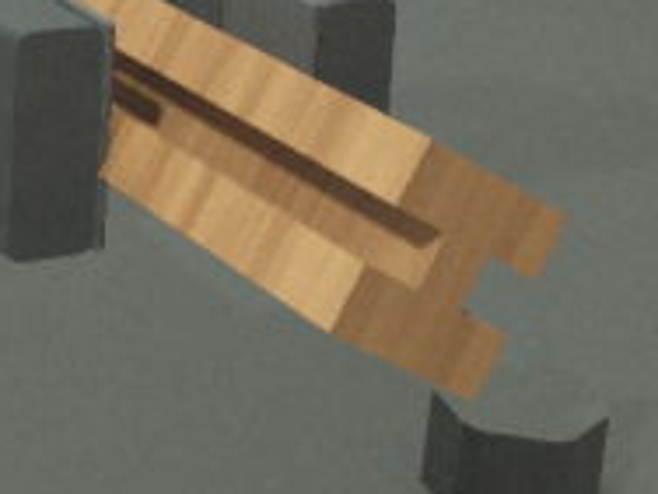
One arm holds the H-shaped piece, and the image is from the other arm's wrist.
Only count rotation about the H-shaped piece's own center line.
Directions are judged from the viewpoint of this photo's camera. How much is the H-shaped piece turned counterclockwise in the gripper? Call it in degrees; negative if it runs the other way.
-30
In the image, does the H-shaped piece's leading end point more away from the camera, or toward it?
Toward
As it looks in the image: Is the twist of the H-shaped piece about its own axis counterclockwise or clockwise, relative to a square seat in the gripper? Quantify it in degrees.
30 degrees clockwise
